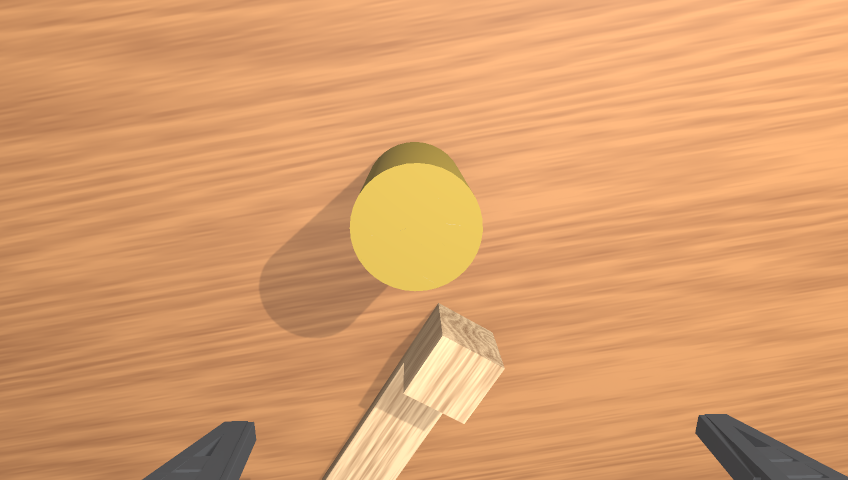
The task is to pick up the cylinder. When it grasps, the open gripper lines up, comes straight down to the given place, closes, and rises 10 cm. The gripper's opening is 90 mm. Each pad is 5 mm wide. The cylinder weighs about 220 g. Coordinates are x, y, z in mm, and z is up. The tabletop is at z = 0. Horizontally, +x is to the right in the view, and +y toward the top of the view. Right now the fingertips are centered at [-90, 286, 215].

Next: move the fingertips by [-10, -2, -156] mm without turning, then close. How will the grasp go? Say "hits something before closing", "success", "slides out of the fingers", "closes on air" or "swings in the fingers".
success

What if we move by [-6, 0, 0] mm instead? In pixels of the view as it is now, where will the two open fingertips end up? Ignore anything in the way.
[227, 430] and [669, 423]

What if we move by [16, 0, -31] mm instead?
[354, 350] and [691, 346]
